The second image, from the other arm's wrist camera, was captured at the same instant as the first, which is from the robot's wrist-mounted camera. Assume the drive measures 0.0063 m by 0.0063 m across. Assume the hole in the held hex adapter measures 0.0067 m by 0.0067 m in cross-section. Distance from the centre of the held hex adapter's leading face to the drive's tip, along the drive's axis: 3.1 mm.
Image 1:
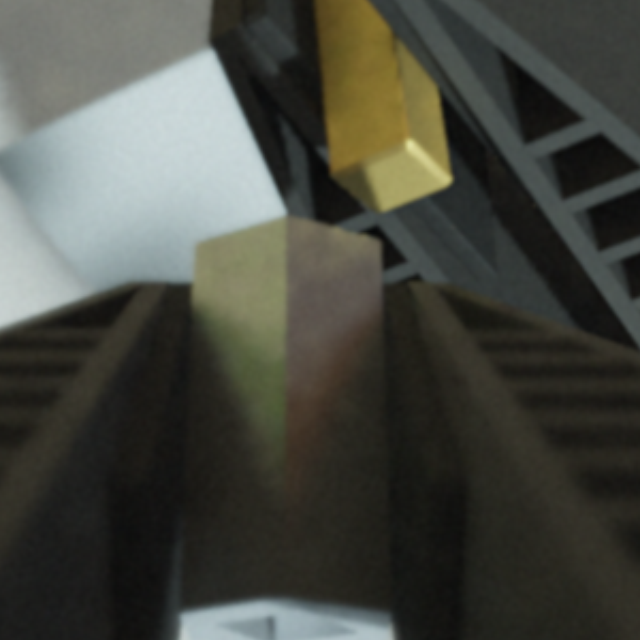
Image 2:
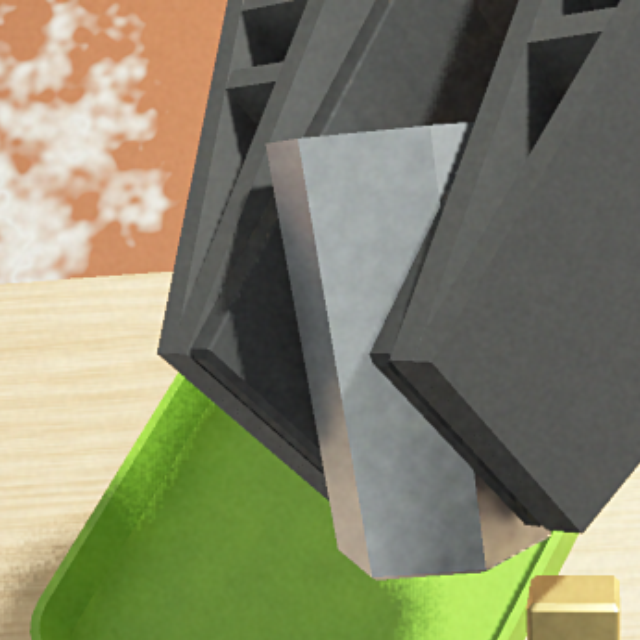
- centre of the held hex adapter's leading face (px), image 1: (288, 263)
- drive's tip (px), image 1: (392, 182)
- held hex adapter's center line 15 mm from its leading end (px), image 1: (287, 464)
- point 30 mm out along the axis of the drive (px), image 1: (447, 609)
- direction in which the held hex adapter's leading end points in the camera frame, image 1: [0.00, -0.90, 0.44]
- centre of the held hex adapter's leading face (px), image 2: (444, 545)
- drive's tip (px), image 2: (574, 588)
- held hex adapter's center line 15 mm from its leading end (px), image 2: (412, 319)
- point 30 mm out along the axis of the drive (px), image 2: (572, 108)
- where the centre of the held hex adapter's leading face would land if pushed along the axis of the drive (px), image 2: (446, 588)
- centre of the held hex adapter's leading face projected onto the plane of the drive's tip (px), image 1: (285, 226)
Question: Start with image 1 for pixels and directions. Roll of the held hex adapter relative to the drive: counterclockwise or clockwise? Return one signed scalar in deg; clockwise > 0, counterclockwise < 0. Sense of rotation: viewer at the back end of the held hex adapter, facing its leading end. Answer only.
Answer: 1.7
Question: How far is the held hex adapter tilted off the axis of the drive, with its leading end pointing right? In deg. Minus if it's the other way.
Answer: 4.5
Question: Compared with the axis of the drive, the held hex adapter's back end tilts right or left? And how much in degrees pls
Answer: left, 4.5°
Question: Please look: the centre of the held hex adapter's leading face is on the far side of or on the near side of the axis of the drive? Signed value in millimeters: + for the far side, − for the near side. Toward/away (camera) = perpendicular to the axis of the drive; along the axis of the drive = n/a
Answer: 4.2
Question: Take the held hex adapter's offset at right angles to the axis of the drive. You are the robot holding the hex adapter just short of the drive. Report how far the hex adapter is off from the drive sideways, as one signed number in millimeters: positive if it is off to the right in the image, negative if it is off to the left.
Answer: -7.8 mm
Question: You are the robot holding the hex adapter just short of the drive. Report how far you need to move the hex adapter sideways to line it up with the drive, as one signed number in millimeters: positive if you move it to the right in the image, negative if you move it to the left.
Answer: +7.8 mm
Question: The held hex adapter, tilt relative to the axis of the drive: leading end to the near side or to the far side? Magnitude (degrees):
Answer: near side, 2.0°
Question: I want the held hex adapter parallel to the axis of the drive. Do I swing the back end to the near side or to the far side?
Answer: near side
